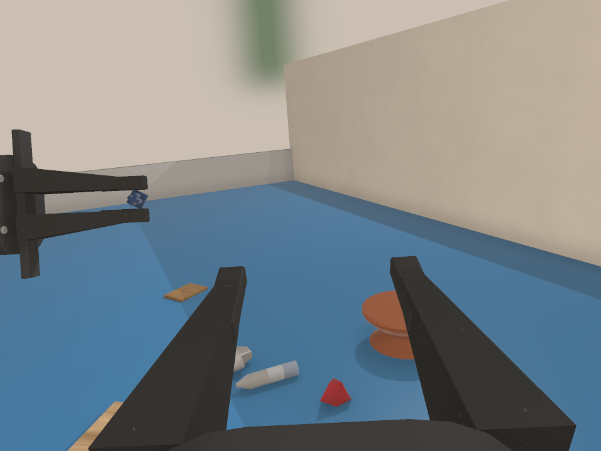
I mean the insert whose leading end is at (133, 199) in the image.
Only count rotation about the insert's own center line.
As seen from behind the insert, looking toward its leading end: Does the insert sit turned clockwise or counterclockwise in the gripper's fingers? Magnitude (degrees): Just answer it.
29° counterclockwise

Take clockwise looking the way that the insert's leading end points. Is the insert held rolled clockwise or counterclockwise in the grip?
counterclockwise
